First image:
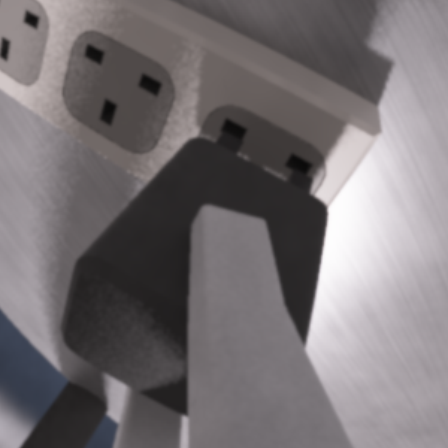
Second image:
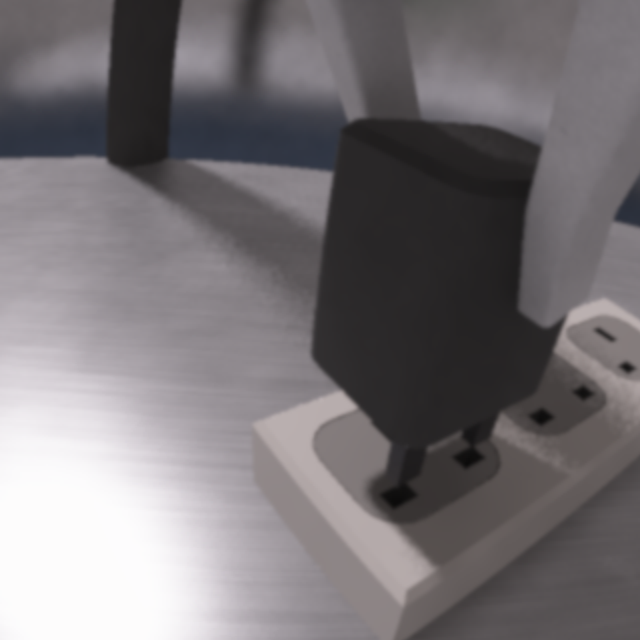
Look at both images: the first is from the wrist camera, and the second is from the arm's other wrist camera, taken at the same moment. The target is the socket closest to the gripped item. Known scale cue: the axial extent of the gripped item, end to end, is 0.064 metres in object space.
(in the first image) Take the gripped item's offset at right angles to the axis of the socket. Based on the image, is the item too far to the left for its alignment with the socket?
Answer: No
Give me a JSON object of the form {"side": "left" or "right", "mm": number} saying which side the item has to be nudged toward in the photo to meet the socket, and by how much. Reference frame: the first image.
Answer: {"side": "left", "mm": 1.5}
